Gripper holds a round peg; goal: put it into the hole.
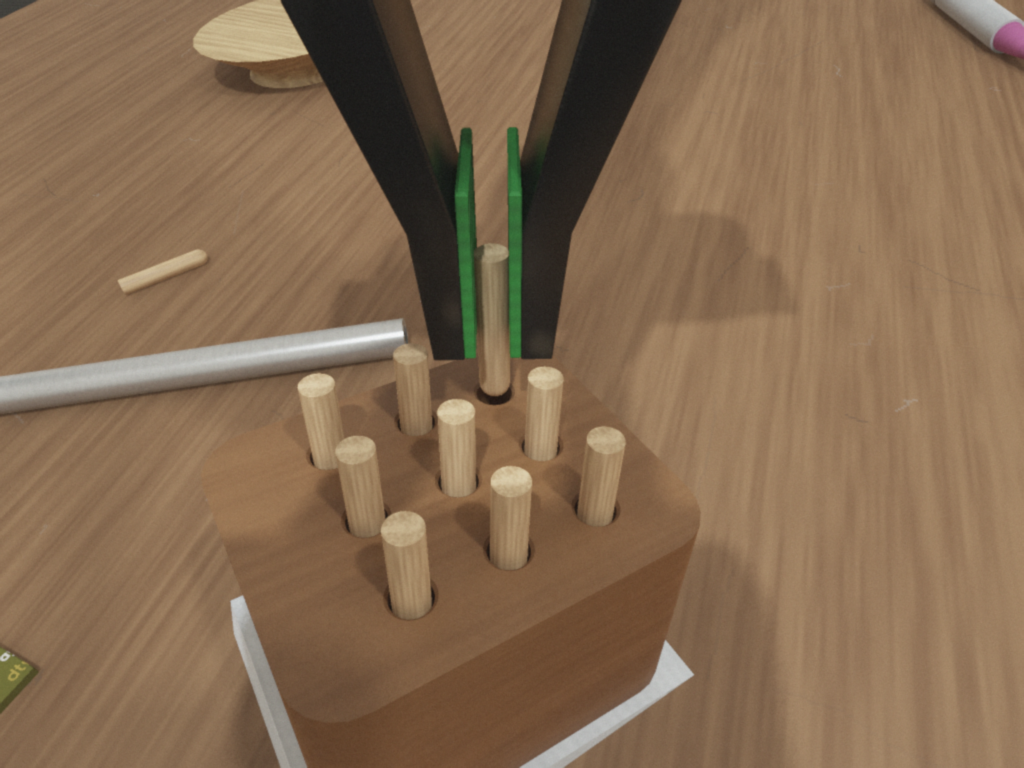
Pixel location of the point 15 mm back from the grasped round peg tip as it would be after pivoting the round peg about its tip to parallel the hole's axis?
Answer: [495, 323]
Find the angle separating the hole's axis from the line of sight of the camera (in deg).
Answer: 49
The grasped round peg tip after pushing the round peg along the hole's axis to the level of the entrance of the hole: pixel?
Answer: [495, 392]
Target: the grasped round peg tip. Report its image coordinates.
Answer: [495, 391]
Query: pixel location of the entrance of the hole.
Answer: [494, 391]
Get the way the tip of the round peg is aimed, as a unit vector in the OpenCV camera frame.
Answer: [0.00, 0.74, 0.67]
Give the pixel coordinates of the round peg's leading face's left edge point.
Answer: [488, 391]
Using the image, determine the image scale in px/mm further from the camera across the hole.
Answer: 3.7
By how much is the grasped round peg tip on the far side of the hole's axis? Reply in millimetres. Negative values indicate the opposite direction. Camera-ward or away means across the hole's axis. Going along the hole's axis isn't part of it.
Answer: -0.3
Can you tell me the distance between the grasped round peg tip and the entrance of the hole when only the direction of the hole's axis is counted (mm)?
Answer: 0.2
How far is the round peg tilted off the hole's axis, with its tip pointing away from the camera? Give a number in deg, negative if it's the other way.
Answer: 2
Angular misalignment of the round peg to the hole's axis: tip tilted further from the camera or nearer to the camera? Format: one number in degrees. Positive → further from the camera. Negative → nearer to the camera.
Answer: 2
